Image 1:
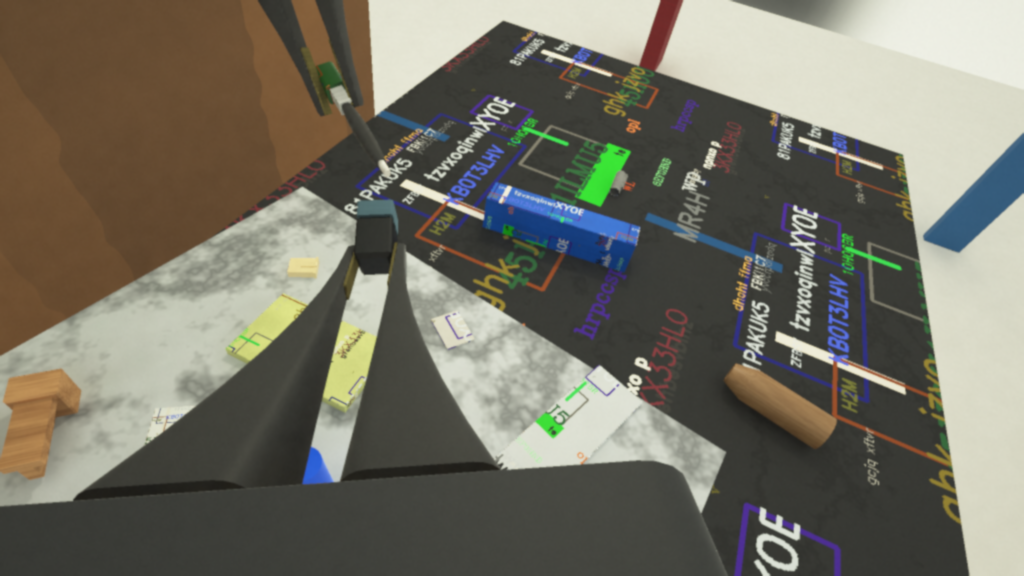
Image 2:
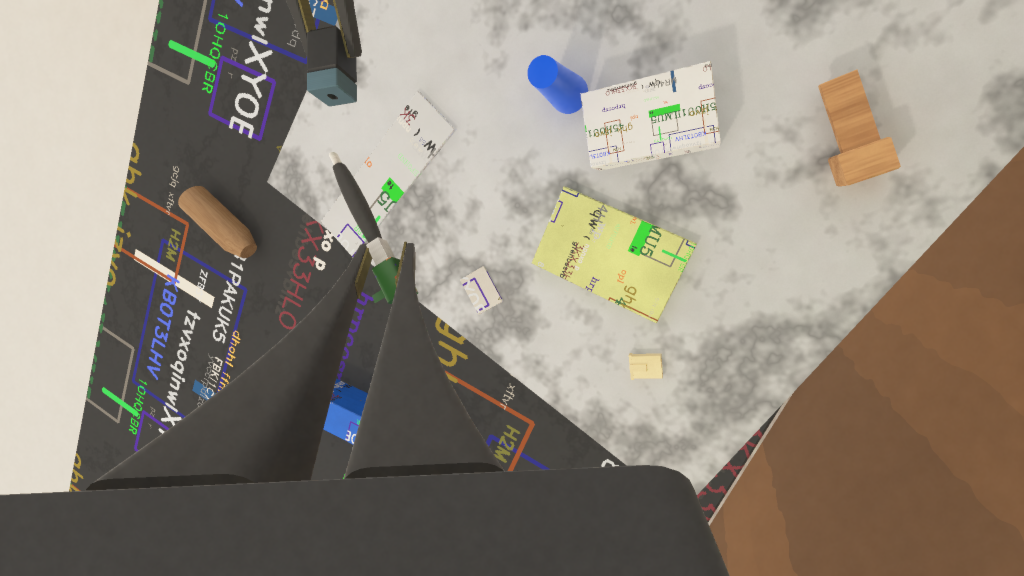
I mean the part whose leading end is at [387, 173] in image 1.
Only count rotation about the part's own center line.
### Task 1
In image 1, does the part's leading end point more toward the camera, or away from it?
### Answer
Toward
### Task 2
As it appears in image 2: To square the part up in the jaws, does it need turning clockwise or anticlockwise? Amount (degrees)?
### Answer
Clockwise, 20.9 degrees
